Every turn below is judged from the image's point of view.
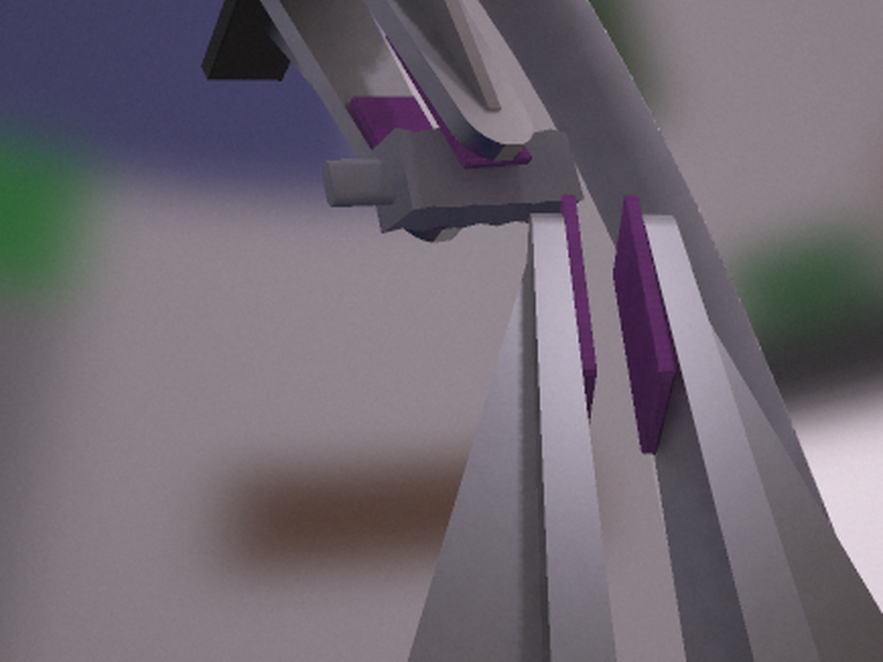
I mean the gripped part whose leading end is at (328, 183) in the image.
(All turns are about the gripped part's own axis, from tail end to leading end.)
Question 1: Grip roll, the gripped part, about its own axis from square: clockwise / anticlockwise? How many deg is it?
Clockwise, 18°
